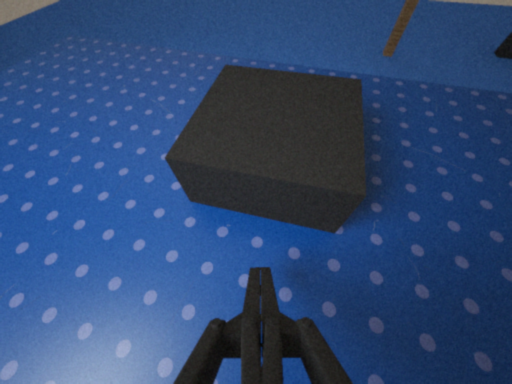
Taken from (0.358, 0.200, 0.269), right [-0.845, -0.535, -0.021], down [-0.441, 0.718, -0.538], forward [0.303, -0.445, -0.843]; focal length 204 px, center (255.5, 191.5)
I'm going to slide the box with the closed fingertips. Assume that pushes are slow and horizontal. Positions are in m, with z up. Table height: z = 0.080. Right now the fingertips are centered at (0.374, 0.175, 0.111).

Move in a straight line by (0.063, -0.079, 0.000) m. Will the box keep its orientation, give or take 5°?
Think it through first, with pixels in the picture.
The push goes from (260, 274) to (247, 167).
In the picture, it goes mostly up.
The center of mass is at (274, 141).
The push's line passes left of the center of mass.
Pushing up, left of the center of mass, turns it clockwise.
Answer: No
